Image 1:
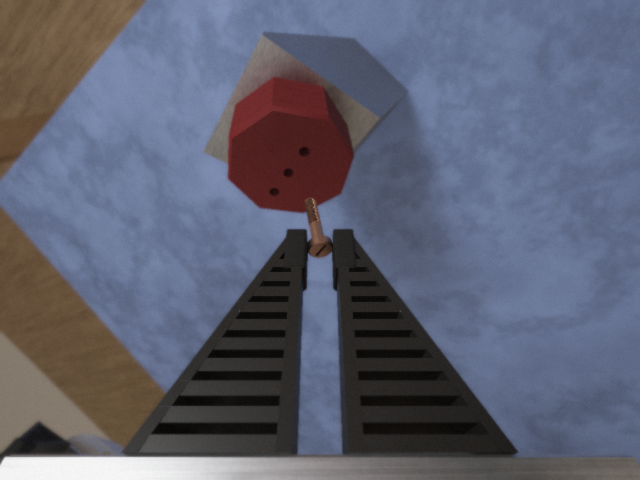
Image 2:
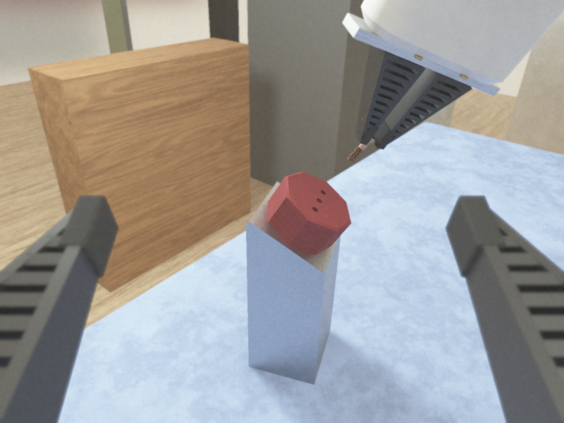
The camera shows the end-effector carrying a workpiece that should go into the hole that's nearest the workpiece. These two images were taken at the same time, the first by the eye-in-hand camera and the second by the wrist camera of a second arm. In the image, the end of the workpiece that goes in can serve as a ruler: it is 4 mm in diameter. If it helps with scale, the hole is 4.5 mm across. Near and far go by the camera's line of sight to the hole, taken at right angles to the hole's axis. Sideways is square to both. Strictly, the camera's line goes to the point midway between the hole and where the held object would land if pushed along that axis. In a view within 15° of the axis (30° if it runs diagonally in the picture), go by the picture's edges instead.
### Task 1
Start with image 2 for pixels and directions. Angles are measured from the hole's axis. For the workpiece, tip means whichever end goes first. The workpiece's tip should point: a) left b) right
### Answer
b
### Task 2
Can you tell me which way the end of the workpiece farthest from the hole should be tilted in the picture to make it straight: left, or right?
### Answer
Left
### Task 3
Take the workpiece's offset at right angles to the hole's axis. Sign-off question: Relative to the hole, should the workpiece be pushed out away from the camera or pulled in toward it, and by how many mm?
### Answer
In toward the camera, 0.9 mm
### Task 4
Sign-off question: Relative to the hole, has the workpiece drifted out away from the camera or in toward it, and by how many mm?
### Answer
Out away from the camera, 0.9 mm
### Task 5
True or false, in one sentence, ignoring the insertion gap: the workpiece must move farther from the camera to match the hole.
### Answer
False, it must not move farther from the camera.
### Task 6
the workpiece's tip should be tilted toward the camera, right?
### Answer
no
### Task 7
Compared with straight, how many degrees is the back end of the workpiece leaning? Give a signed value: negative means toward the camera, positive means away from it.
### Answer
+3°
